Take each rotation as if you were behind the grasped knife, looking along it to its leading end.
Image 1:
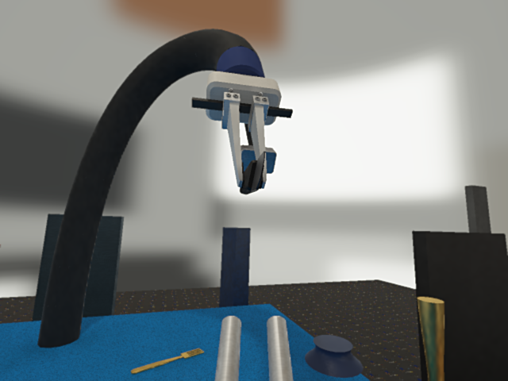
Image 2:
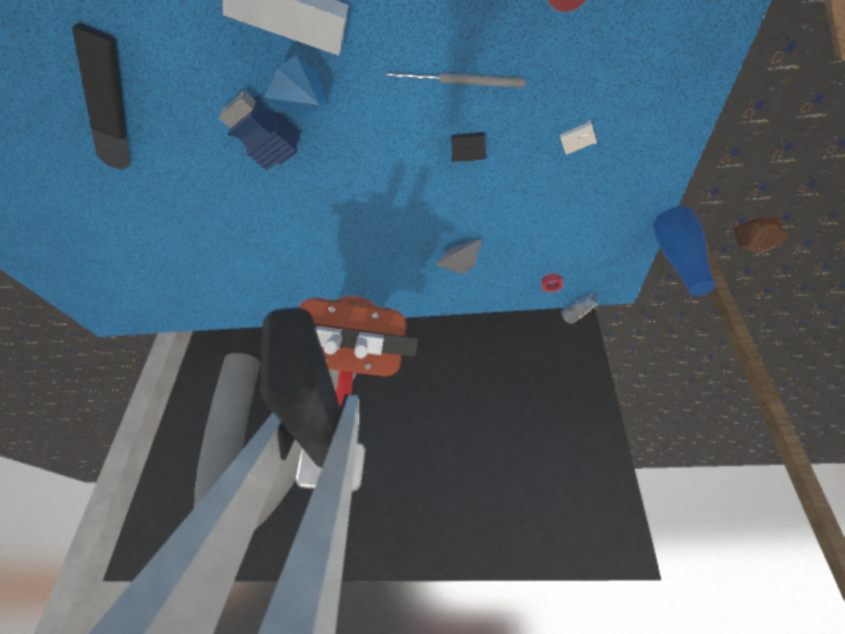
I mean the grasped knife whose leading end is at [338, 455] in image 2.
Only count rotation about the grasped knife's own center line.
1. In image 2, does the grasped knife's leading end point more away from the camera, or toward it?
Away

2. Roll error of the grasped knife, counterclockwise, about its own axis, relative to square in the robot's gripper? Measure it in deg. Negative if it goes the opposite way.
9

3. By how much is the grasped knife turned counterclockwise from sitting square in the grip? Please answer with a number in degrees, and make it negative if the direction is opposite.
9
